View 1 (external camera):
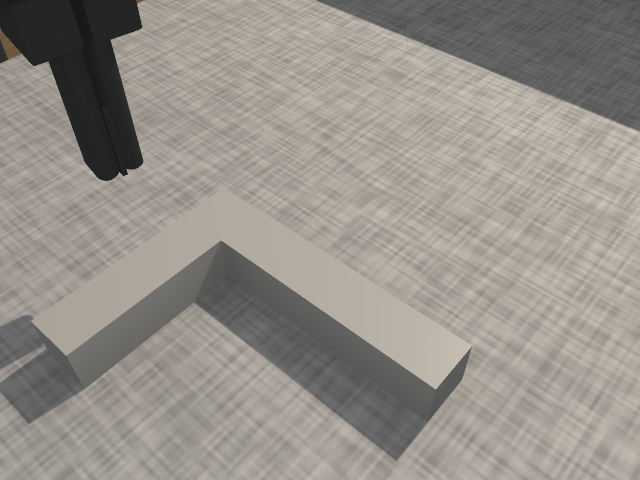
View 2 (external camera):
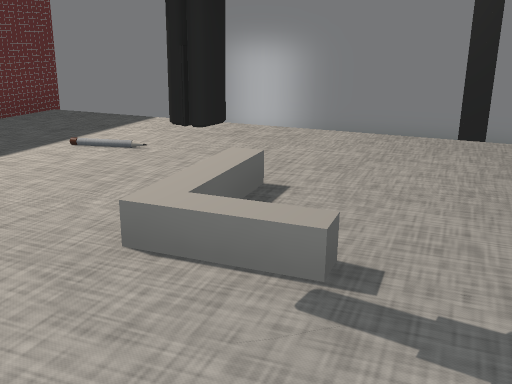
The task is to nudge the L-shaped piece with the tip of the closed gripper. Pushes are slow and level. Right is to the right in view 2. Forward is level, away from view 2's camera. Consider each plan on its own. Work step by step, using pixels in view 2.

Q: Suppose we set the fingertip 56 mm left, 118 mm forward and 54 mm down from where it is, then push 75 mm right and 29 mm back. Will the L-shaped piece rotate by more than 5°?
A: Center of mass: (219, 203)
Path: (141, 168) to (240, 180)
Looking along the push, its line passes 25 mm left of the center of mass.
Pushing on the left turns it clockwise.
Answer: Yes.

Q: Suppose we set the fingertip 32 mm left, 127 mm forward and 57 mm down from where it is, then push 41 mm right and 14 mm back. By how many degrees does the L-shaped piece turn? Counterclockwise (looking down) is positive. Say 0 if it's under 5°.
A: Center of mass: (219, 203)
Path: (174, 170) to (227, 175)
Looking along the push, its line passes 43 mm left of the center of mass.
Pushing on the left turns it clockwise.
Answer: -19

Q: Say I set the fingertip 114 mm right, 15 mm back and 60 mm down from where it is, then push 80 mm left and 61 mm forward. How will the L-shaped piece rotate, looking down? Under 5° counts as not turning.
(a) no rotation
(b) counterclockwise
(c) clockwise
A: Center of mass: (219, 203)
Path: (418, 247) to (262, 207)
The line of the push goes through the center of mass.
That leaves almost no lever to turn it.
Answer: a
